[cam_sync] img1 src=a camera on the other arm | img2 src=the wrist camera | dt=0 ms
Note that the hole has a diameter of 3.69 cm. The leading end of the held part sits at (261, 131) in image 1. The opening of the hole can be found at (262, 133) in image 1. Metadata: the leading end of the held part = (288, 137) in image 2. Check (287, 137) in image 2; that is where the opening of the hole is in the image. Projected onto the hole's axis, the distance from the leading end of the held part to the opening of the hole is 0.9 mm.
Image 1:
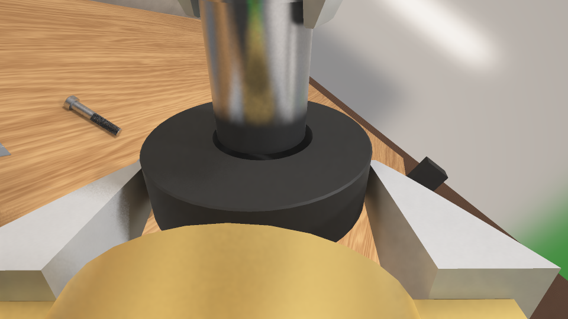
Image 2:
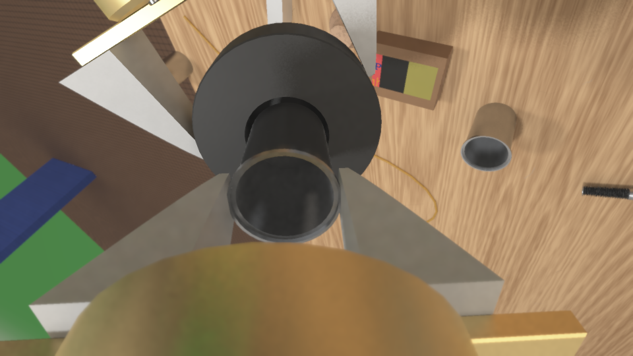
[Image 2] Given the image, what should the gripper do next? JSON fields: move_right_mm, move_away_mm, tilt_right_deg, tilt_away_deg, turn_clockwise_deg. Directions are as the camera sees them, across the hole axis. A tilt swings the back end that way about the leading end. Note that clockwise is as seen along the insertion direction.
{"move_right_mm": -0.4, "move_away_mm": 0.2, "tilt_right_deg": 0, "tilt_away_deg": 0, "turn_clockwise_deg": 0}
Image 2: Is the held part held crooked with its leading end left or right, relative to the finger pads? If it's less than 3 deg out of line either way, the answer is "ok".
ok
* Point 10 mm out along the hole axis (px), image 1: (262, 108)
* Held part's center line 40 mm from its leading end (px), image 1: (257, 15)
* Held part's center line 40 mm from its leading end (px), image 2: (285, 189)
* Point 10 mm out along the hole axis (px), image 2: (286, 148)
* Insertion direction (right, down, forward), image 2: [-0.04, -0.54, 0.84]
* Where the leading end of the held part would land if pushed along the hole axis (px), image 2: (288, 136)
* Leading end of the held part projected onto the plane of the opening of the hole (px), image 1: (261, 133)
